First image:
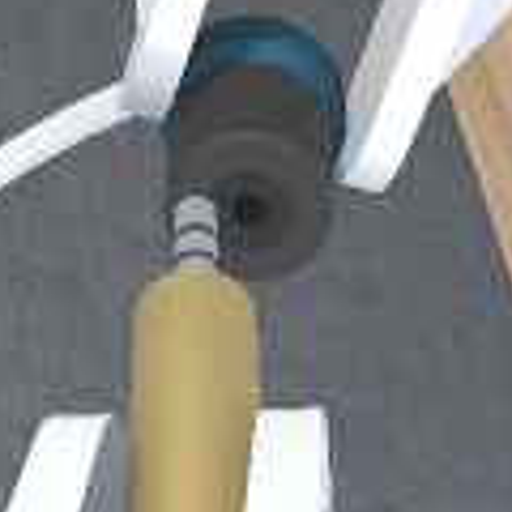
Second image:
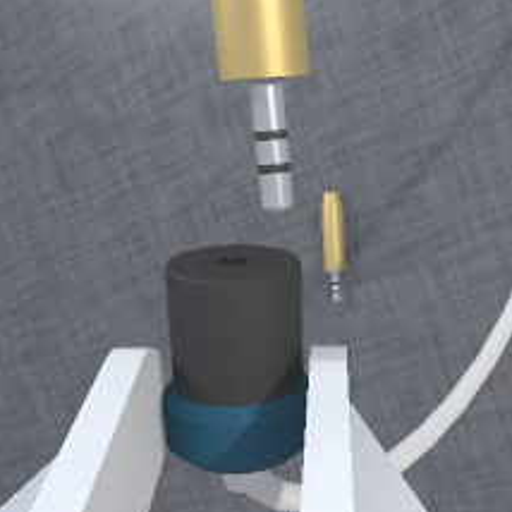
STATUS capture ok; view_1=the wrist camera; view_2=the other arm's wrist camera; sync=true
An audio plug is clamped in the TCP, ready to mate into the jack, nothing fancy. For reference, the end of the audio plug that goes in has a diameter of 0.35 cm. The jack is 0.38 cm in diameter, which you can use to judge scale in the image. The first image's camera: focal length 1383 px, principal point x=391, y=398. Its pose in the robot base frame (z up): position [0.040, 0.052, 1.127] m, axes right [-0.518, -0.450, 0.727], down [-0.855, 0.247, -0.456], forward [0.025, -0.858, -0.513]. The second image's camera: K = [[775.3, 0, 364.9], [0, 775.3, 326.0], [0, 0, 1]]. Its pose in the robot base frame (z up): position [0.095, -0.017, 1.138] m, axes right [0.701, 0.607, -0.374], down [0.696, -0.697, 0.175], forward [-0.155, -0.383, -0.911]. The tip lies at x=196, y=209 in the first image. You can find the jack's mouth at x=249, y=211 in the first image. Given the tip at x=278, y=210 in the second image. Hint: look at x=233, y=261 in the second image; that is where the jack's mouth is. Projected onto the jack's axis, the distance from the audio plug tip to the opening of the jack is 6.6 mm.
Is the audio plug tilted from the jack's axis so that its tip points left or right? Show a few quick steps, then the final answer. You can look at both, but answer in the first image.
Tip at x=196, y=209
30 mm back along its center line: x=196, y=463
If it were straight, that would be at x=173, y=431
The difference has a component of 24.7 px right
At about 14.35 px/mm, that's 24.7 / 14.35 = 1.7 mm
Its rear end leans asin(1.7 / 30) = 3° that way, so its tip points left
Answer: Left

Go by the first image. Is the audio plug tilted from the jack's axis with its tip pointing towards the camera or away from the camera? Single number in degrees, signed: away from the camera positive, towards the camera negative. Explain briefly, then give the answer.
If it were straight, the audio plug would be seen about 31° from end-on
It's seen about 37° from end-on
Its rear end leans 37 - 31 = 6° away from the camera, so its tip points towards the camera
Answer: -6

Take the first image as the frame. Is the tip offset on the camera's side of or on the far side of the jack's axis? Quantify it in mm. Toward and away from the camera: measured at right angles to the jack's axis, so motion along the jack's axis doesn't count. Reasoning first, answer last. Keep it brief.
The first image: tip at x=196, y=209, jack at x=249, y=211
The second image: tip at x=278, y=210, jack at x=233, y=261
Let g be the gap along the axis, d the offset away from the first image's camera, and s the offset to the right in the first image
s ≈ -4.8 mm
In the first image it looks 0.1 mm out along the axis: 0.51 g + 0.86 d + 0.03 s = 0.1
In the second image it looks 5.5 mm out along the axis: 0.96 g + 0.28 d - 0.03 s = 5.5
Solving: g = 6.6 mm, d = -3.7 mm
Answer: Camera's side, 3.7 mm
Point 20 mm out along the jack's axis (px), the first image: x=244, y=338
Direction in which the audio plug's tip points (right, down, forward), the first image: [-0.10, -0.70, 0.71]
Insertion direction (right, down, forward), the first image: [-0.06, -0.62, 0.78]
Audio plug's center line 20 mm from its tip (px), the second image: x=259, y=18
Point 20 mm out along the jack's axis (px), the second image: x=225, y=82
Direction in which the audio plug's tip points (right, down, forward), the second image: [0.07, 0.96, 0.29]
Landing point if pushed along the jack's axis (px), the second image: x=279, y=267
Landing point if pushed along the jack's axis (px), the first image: x=199, y=171
